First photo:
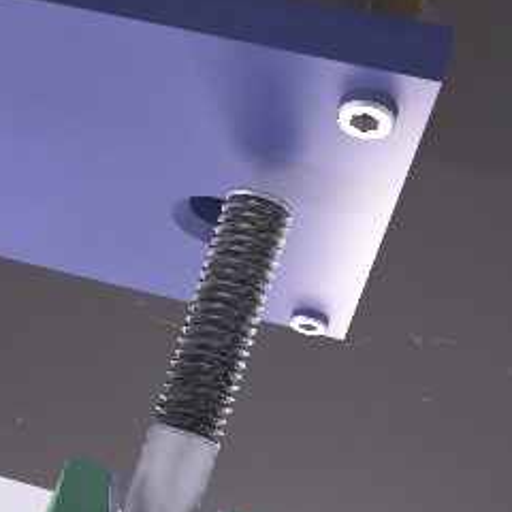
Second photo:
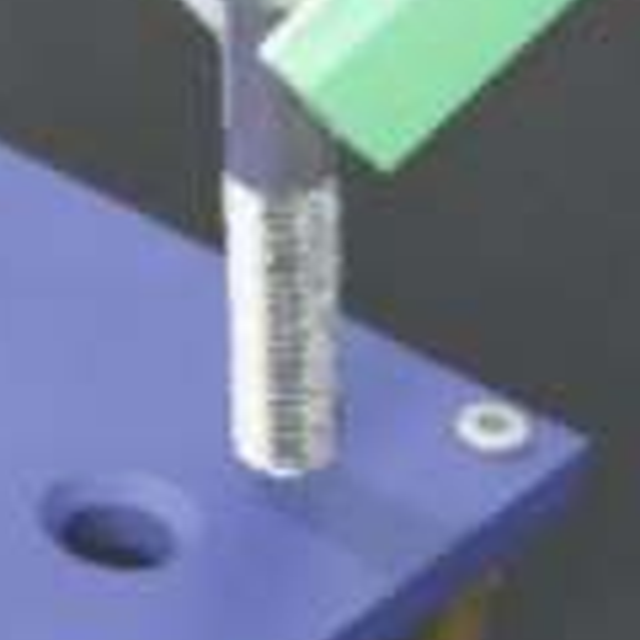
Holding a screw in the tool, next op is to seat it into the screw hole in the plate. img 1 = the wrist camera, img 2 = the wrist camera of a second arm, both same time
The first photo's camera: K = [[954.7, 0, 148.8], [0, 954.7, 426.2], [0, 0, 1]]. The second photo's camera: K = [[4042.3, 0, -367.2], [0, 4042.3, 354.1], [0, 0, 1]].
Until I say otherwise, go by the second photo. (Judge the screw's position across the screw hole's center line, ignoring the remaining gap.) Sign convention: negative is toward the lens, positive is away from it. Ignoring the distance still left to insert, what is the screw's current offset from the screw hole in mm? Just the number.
8.4
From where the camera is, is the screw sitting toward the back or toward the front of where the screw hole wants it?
back
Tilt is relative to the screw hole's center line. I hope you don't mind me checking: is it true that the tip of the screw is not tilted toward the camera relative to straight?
Yes
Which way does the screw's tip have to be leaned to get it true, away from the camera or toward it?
Toward
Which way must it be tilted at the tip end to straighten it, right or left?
left
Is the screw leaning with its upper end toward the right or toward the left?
Its upper end is leaning toward the left.
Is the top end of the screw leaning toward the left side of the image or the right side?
Left side
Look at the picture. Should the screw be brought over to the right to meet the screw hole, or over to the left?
left
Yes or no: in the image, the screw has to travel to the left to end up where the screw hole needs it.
Yes
